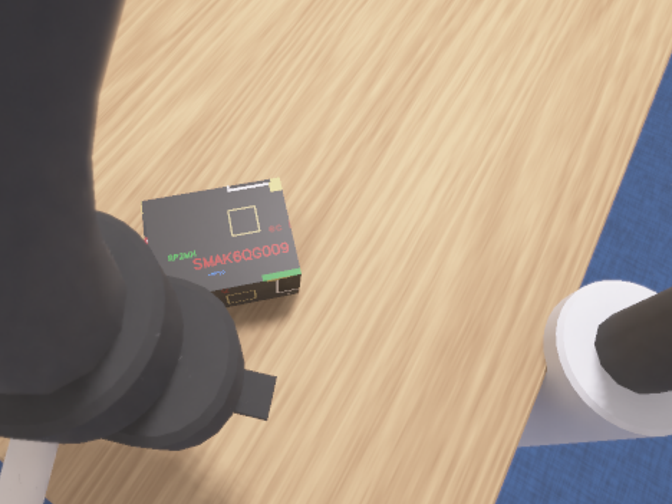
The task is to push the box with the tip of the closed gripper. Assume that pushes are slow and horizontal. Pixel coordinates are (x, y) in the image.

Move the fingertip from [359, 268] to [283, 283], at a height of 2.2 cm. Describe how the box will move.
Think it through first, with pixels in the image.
In the image, it goes mostly left.
The center of mass is at [221, 248].
The push's line passes below the center of mass.
Pushing left, below the center of mass, turns it clockwise.
Answer: It slides, and turns clockwise by about 10° (seen from above).
